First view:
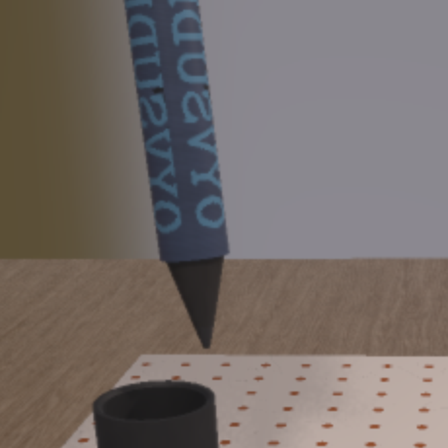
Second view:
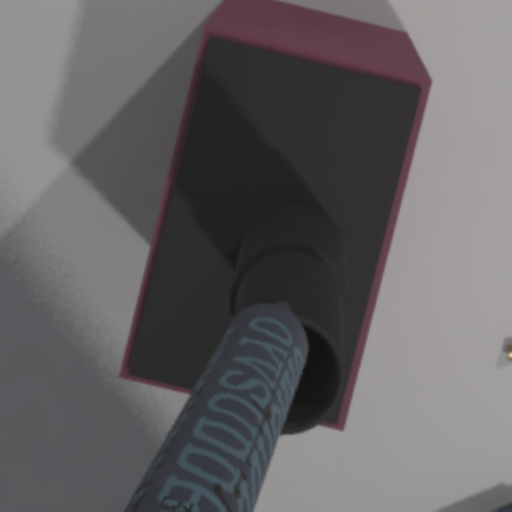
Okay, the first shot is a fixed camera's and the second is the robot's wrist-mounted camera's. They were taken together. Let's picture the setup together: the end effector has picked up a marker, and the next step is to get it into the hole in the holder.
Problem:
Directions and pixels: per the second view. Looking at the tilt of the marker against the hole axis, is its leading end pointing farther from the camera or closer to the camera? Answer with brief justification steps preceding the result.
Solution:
Leading end at [285, 304]
50 mm back along its center line: [238, 408]
If it were straight, that would be at [274, 428]
The difference has a component of 15.8 px closer to the camera
At about 5.54 px/mm, that's 15.8 / 5.54 = 2.9 mm
Its tail end leans asin(2.9 / 50) = 3° that way, so its leading end points farther from the camera
Answer: farther

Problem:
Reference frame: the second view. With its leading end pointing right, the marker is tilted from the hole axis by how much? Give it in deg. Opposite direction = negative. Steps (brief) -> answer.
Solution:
Leading end at [285, 304]
50 mm back along its center line: [238, 408]
If it were straight, that would be at [274, 428]
The difference has a component of 37.7 px left
At about 5.65 px/mm, that's 37.7 / 5.65 = 6.7 mm
Its tail end leans asin(6.7 / 50) = 8° that way, so its leading end points right
Answer: 8

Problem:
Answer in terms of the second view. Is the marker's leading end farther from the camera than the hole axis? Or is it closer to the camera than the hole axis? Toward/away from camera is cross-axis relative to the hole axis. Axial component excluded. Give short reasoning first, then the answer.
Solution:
The second view: leading end at [285, 304], hole at [284, 375]
The first view: leading end at [206, 348], hole at [154, 400]
Let g be the gap along the axis, d the offset away from the second view's camera, and s the offset to the right in the second view
s ≈ -1.1 mm
In the second view it looks -14.4 mm out along the axis: 0.46 g + 0.89 d = -14.4
In the first view it looks 11.8 mm out along the axis: 0.94 g - 0.22 d - 0.25 s = 11.8
Solving: g = 7.6 mm, d = -20.1 mm
Answer: closer
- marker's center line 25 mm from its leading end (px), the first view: [193, 247]
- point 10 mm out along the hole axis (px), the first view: [150, 360]
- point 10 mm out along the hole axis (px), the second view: [282, 397]
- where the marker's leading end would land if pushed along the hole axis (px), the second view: [286, 290]
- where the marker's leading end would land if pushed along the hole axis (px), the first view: [209, 376]

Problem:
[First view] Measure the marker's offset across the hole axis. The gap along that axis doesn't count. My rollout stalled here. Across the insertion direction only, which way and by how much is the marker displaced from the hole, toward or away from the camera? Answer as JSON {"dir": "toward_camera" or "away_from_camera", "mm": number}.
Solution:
{"dir": "away_from_camera", "mm": 14.7}

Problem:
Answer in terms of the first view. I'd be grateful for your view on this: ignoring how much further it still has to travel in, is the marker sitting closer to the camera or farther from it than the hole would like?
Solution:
farther

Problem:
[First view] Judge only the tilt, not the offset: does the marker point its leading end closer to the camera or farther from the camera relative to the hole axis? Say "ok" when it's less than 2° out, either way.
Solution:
closer
